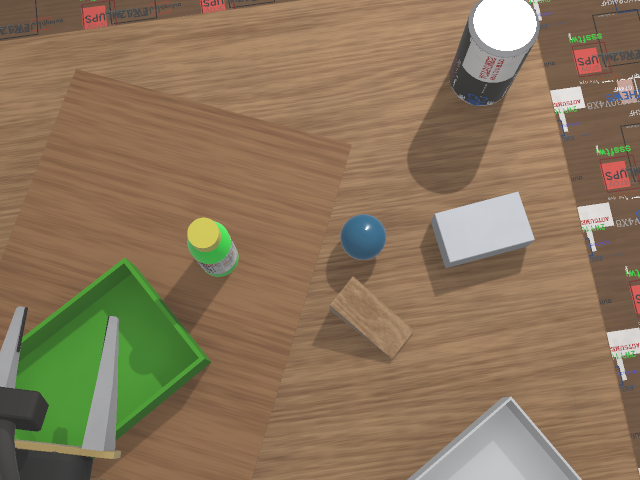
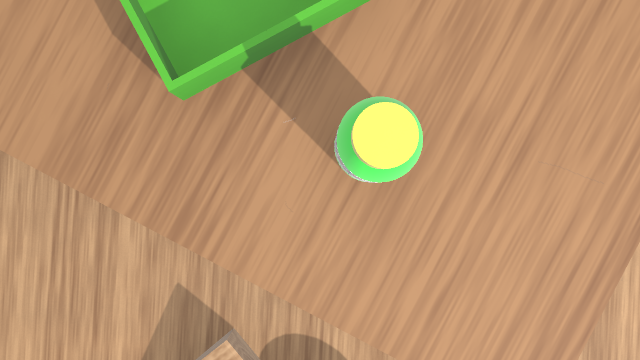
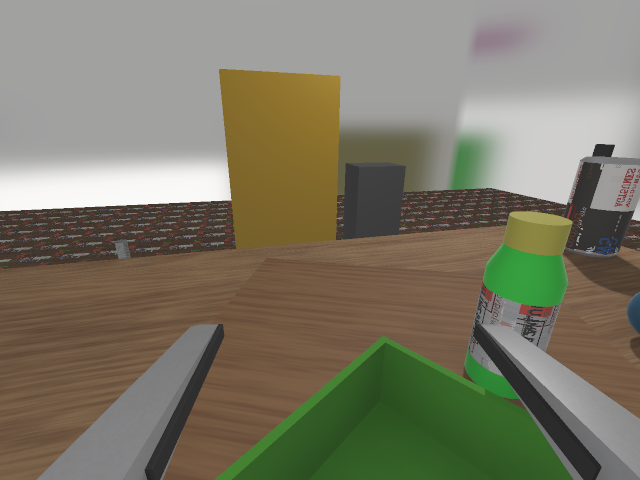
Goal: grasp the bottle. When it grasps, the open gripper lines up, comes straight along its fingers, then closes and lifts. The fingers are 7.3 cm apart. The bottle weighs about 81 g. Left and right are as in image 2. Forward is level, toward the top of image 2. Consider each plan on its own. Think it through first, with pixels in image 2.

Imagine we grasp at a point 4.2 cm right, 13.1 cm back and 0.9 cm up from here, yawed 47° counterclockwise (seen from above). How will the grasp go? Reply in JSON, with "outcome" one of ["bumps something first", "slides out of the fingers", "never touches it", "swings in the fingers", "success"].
Open fingertips: [339, 62] and [425, 212]
Their height above the table: 10.5 cm
Way in: clear.
The fingers overlap it by 1.3 cm from their tips.
Width at the pads: 2.7 cm
Once gripped, the pads press on it about 5° from head-on.
Weight: about 81 g
Center of mass: [376, 142]
The pads can hold that.
Answer: {"outcome": "success"}

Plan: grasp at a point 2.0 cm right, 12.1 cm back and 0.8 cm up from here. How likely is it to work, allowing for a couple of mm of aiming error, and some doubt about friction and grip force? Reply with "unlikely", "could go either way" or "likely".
Open fingertips: [304, 196] and [355, 32]
Their height above the table: 10.4 cm
Way in: clear.
Between the pads: nothing. They close 1.1 cm short of it.
Answer: unlikely
